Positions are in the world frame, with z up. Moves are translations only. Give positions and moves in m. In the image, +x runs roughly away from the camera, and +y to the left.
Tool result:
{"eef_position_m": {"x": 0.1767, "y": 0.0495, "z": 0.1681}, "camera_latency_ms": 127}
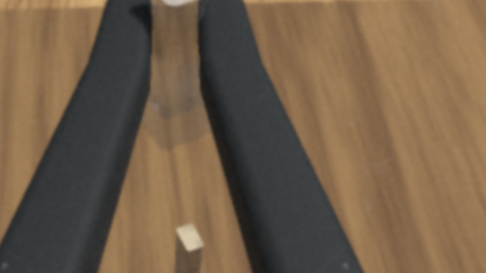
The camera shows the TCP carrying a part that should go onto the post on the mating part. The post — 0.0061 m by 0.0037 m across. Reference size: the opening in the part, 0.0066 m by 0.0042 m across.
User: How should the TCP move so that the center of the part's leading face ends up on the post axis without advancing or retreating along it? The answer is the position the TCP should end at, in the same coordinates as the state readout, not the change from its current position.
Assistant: {"x": 0.1667, "y": 0.0446, "z": 0.1681}
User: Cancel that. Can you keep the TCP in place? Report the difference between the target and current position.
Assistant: {"x": 0.0000, "y": 0.0000, "z": 0.0000}
